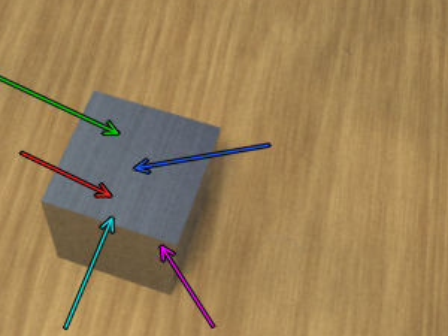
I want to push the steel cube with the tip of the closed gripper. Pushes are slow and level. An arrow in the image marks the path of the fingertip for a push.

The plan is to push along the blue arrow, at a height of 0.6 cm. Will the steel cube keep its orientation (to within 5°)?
No

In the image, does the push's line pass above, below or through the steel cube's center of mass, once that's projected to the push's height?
Above it

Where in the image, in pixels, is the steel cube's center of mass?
(133, 196)

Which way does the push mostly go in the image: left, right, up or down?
left
